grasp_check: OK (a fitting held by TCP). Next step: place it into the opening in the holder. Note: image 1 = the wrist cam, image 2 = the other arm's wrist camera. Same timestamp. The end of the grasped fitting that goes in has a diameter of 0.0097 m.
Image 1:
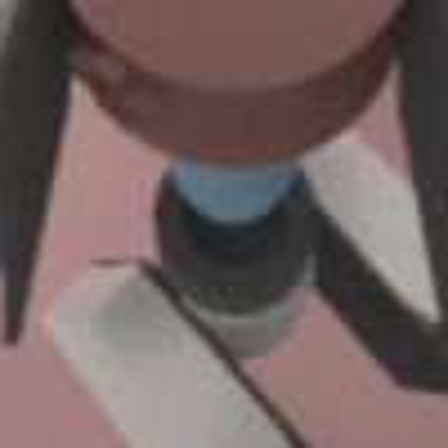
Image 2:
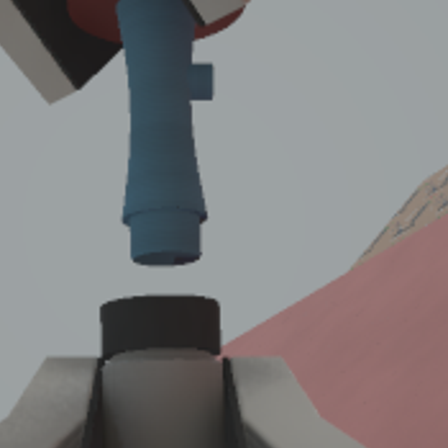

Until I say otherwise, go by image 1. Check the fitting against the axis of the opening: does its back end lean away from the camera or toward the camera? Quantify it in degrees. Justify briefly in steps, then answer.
If it were straight, the fitting would be seen about 19° from end-on
It's seen about 19° from end-on
Its back end leans 19 - 19 = 0°
So: 0°
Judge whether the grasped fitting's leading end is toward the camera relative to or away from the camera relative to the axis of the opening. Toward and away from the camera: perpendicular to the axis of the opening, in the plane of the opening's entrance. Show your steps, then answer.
Image 1: tip at (233, 172), opening at (235, 213)
Image 2: tip at (166, 259), opening at (159, 305)
Let g be the gap along the axis, d the offset away from image 1's camera, and s the offset to the right in image 1
s ≈ -0.2 mm
In image 1 it looks 3.6 mm out along the axis: 0.31 g + 0.95 d = 3.6
In image 2 it looks 6.2 mm out along the axis: 0.98 g - 0.12 d + 0.13 s = 6.2
Solving: g = 6.6 mm, d = 1.7 mm
So: away
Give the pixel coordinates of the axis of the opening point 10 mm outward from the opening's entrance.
(235, 177)
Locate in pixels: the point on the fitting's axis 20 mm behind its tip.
(233, 90)
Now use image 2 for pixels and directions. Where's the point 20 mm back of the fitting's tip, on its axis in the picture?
(161, 120)
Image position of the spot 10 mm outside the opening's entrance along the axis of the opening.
(157, 232)
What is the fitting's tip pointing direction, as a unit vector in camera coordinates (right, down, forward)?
[0.04, 0.97, -0.26]
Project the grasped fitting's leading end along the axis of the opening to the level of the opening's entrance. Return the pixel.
(168, 307)
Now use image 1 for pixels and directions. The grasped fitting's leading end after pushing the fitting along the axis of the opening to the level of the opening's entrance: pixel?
(233, 195)
